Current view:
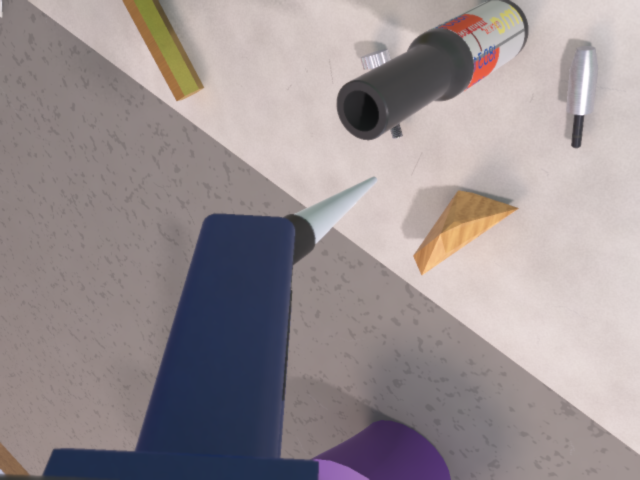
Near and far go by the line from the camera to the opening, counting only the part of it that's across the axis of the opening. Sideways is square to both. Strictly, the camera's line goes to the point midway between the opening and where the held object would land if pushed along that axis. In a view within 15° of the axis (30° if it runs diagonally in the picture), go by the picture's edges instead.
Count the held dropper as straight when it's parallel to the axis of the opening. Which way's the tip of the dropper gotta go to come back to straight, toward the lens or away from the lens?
Toward

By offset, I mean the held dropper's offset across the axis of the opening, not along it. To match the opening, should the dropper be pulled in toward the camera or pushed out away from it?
Pulled in

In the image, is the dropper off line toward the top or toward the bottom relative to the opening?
Toward the bottom
